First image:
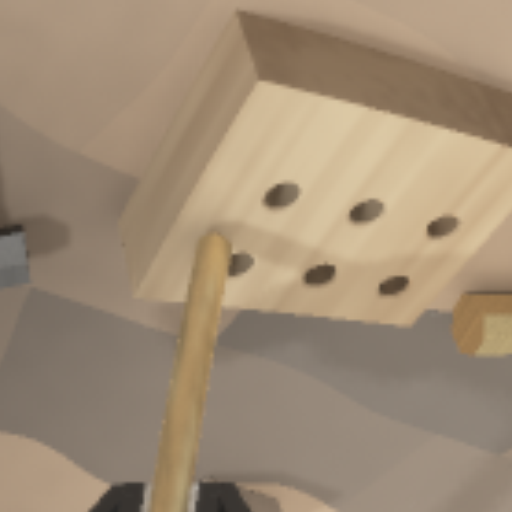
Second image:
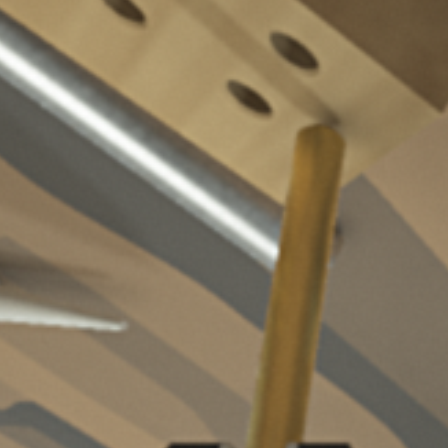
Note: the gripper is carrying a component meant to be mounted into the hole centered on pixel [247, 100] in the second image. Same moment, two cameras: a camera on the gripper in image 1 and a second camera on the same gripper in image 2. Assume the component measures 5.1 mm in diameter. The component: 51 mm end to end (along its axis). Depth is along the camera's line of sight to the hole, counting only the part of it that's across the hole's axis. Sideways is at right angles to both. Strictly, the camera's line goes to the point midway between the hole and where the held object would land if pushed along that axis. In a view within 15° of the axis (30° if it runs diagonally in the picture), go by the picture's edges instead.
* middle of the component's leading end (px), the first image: x=215, y=240
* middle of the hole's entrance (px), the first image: x=282, y=198
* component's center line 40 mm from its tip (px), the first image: x=170, y=503
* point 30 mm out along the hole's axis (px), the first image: x=341, y=367
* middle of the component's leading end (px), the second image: x=322, y=134
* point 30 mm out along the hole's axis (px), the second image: x=92, y=322
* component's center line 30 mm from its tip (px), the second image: x=283, y=387
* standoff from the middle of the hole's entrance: 1.9 mm
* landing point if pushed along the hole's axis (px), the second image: x=331, y=120
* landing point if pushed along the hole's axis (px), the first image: x=213, y=230

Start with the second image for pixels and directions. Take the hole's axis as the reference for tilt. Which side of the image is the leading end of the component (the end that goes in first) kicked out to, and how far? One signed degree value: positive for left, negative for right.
18°

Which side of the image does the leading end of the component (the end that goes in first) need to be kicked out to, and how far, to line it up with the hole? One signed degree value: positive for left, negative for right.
-18°

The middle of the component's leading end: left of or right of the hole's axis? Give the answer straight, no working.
right

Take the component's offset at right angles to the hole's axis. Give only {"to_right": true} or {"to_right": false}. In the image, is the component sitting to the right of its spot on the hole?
{"to_right": true}

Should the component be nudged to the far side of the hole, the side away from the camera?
Yes

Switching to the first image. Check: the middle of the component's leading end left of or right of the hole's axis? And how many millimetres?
left, 10.8 mm

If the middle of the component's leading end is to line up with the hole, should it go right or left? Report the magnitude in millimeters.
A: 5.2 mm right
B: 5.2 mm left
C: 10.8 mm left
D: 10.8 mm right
D
